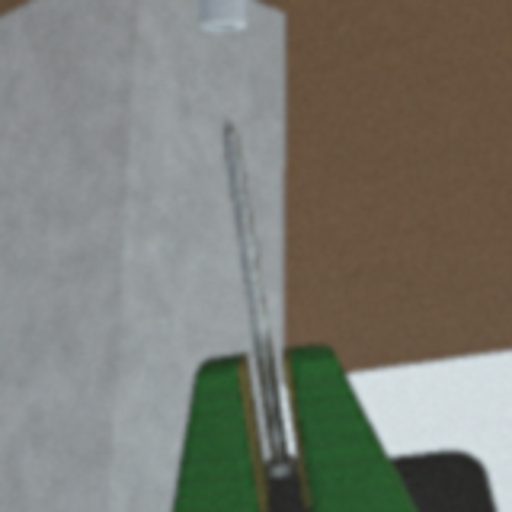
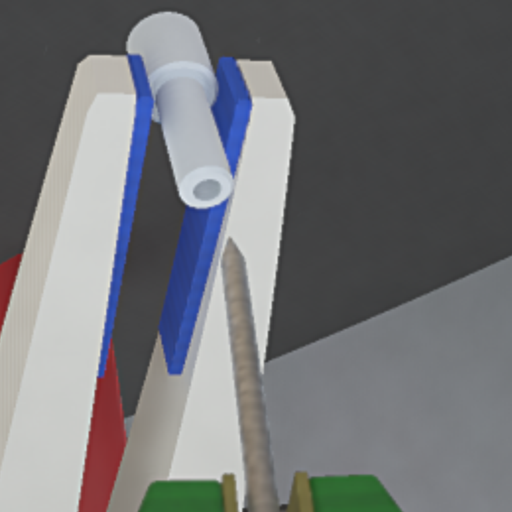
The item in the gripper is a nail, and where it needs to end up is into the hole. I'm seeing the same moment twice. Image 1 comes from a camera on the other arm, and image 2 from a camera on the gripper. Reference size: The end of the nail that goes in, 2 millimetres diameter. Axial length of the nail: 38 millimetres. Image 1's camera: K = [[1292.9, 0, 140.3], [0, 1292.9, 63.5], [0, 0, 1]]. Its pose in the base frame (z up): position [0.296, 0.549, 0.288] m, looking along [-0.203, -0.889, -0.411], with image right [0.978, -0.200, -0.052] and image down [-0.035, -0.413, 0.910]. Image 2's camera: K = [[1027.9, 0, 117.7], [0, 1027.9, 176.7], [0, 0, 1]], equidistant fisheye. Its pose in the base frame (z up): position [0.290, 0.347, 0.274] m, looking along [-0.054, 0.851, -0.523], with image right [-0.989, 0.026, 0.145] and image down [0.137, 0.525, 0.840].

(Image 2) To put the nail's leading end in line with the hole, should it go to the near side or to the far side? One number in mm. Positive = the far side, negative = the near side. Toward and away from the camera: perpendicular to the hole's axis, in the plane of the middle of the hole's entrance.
2.9
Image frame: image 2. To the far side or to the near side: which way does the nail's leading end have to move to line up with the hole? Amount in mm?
2.9 mm to the far side
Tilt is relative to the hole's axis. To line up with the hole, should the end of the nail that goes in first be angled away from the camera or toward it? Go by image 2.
toward
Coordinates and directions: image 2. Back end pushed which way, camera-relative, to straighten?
Away from the camera.
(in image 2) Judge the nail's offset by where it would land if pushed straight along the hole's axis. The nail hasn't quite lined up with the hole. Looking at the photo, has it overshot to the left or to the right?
It has overshot to the right.
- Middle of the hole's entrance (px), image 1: (222, 28)
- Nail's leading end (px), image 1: (227, 115)
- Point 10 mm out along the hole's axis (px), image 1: (224, 121)
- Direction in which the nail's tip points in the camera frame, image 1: [-0.15, -0.99, 0.06]
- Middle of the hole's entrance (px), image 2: (207, 190)
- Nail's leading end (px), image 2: (229, 238)
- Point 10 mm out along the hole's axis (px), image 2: (230, 270)
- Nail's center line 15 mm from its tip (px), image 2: (247, 372)
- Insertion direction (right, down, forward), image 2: [-0.13, -0.66, 0.74]
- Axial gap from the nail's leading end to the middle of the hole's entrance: 9.1 mm
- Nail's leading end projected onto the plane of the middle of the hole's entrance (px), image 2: (208, 165)
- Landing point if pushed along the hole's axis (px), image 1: (226, 32)
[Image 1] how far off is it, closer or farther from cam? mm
farther, 2.9 mm
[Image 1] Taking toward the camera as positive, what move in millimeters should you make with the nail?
2.9 mm
